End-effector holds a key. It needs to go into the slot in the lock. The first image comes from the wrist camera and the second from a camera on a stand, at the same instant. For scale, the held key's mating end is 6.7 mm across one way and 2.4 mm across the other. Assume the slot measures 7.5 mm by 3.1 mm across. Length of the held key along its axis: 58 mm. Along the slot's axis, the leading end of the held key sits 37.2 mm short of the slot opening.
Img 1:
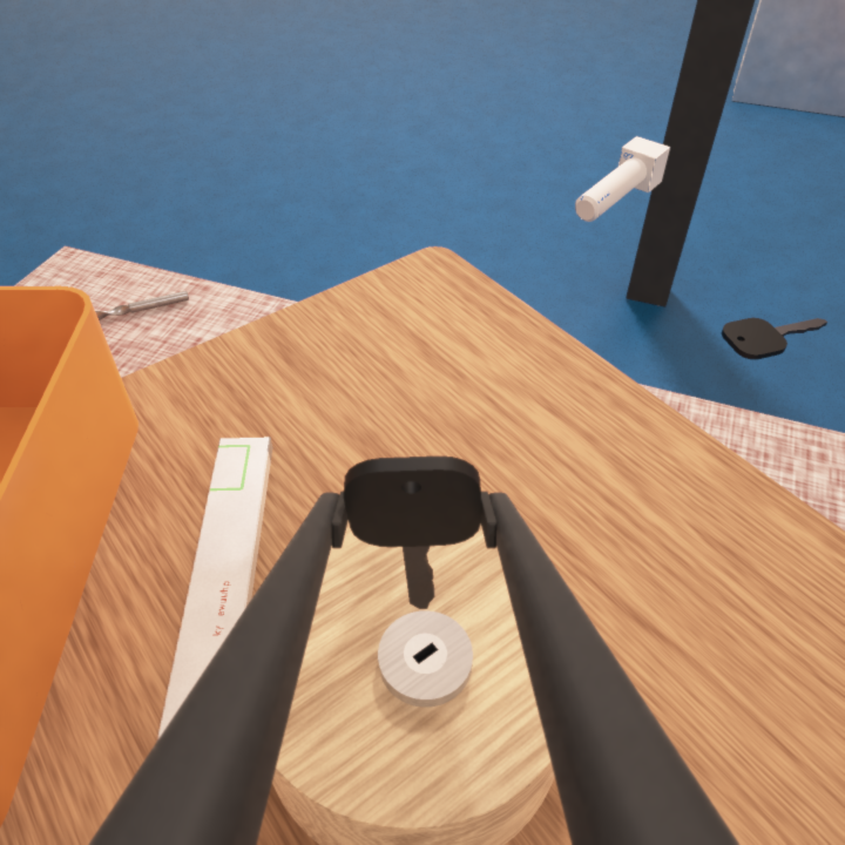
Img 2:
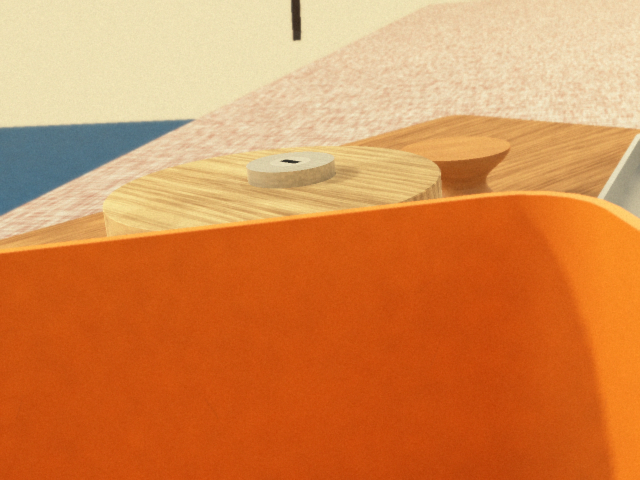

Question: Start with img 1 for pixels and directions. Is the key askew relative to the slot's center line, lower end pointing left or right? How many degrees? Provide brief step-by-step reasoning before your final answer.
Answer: Lower end at [423, 604]
50 mm back along its center line: [412, 488]
If it were straight, that would be at [424, 477]
The difference has a component of 11.9 px left
At about 4.92 px/mm, that's 11.9 / 4.92 = 2.4 mm
Its tail end leans asin(2.4 / 50) = 3° that way, so its lower end points right
Answer: 3° right
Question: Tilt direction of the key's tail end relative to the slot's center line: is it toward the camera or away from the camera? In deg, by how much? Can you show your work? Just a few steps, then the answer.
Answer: Lower end at [423, 604]
50 mm back along its center line: [412, 488]
If it were straight, that would be at [424, 477]
The difference has a component of 10.6 px toward the camera
At about 3.82 px/mm, that's 10.6 / 3.82 = 2.8 mm
Its tail end leans asin(2.8 / 50) = 3° that way, so its lower end points away from the camera
Answer: 3° toward
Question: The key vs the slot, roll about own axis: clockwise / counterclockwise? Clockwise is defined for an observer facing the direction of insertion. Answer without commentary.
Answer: Clockwise
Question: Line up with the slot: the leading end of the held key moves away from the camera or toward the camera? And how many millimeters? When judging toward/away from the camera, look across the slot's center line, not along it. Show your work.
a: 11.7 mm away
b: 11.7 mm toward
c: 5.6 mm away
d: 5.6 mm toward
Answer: Img 1: lower end at [423, 604], slot at [425, 653]
Img 2: lower end at [296, 40], slot at [290, 161]
Let g be the gap along the axis, d the offset away from img 1's camera, and s the offset to the right in img 1
s ≈ -0.6 mm
In img 1 it looks 11.7 mm out along the axis: 0.45 g + 0.89 d = 11.7
In img 2 it looks 36.2 mm out along the axis: 0.98 g - 0.01 d + 0.21 s = 36.2
Solving: g = 37.0 mm, d = -5.6 mm
Answer: c
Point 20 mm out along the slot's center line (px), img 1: [425, 618]
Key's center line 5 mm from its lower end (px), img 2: [296, 23]
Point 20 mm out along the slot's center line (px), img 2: [283, 98]
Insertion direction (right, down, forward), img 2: [0.09, 0.95, 0.29]
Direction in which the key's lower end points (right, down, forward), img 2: [0.03, 0.94, 0.33]
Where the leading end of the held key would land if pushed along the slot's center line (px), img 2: [308, 160]
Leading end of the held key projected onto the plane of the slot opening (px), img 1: [423, 671]
